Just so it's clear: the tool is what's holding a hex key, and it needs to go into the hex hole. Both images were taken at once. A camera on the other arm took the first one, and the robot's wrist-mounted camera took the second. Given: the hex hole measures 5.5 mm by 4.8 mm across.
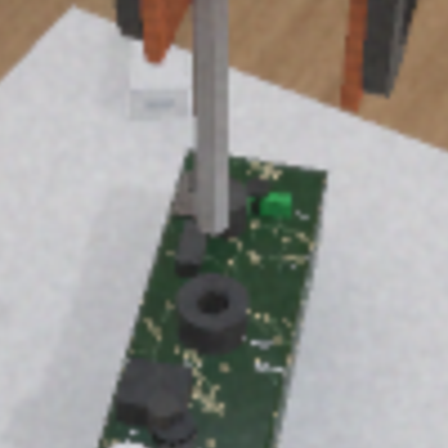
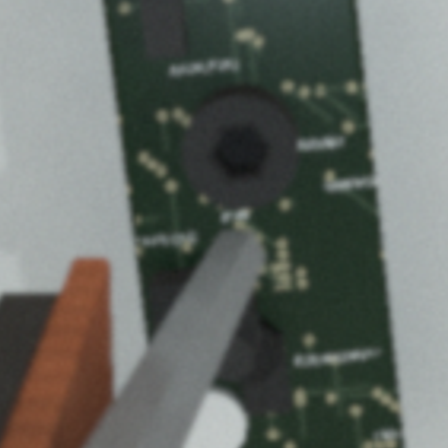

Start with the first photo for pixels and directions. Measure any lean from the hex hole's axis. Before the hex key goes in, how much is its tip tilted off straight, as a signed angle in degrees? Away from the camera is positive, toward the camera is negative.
-4.9°
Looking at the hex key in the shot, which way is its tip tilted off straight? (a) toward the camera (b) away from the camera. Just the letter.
a
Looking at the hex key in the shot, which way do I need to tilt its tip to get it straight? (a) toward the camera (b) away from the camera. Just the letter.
b
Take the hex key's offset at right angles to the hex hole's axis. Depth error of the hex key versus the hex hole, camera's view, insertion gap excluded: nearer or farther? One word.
nearer
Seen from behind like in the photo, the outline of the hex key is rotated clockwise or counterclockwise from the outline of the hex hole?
clockwise
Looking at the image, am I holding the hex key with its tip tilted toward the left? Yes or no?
No
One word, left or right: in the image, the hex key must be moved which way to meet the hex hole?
right
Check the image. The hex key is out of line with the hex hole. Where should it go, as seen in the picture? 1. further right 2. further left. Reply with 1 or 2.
1
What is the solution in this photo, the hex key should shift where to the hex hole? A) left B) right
B
